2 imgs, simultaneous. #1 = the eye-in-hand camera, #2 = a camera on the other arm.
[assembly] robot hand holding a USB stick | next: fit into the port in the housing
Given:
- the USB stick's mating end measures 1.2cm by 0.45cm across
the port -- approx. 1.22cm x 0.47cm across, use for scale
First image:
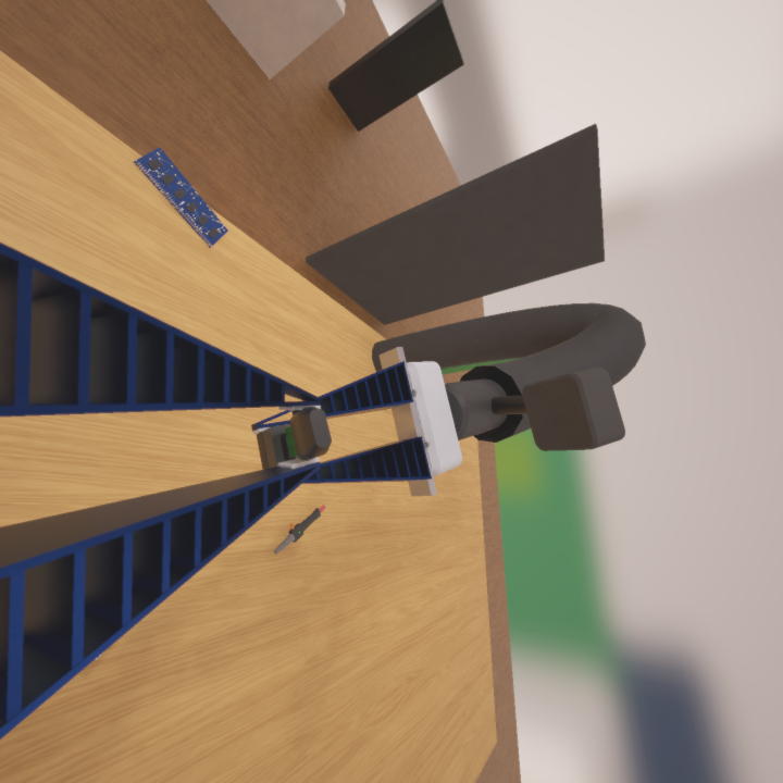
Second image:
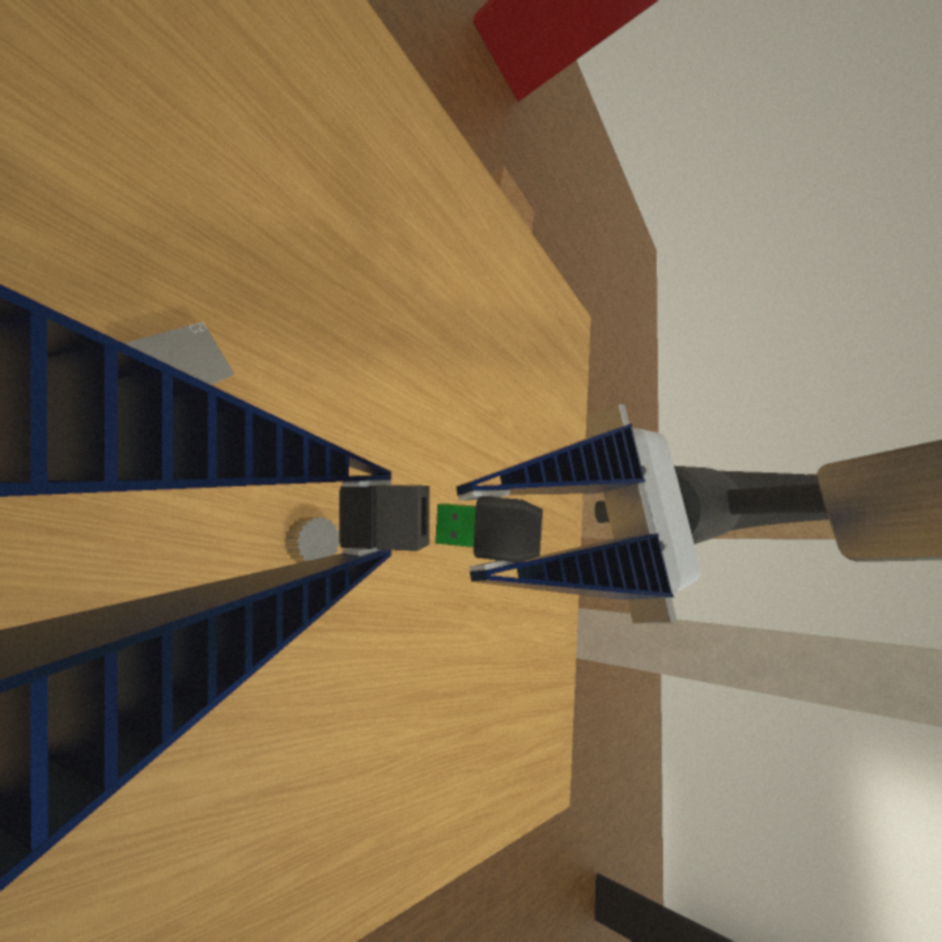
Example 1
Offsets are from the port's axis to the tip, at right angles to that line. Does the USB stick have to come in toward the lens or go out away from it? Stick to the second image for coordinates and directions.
out

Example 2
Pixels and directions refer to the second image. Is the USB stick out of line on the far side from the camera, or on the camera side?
On the camera side, 0.9 mm.

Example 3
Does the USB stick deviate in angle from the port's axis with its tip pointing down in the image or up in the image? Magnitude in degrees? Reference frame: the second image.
Up, 3 degrees

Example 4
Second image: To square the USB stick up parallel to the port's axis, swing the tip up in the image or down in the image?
Down

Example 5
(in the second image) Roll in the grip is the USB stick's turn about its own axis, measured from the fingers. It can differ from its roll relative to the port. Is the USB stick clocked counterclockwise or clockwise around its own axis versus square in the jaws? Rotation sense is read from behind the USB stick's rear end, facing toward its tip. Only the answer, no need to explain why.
Counterclockwise
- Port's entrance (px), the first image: (287, 447)
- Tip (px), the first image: (293, 441)
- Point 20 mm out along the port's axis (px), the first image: (303, 442)
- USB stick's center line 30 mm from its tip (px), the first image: (319, 428)
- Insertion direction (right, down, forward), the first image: [-0.54, 0.21, 0.81]
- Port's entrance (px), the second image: (423, 516)
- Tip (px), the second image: (438, 523)
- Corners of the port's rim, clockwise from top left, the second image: (421, 497), (426, 496), (426, 535), (421, 538)
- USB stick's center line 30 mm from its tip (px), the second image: (538, 532)
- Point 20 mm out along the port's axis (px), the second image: (487, 518)
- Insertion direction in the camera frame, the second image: [-0.98, 0.00, 0.22]
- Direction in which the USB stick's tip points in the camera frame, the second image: [-0.97, -0.06, 0.22]
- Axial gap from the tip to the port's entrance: 4.9 mm
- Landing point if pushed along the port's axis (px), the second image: (422, 522)
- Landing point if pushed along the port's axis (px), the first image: (289, 442)
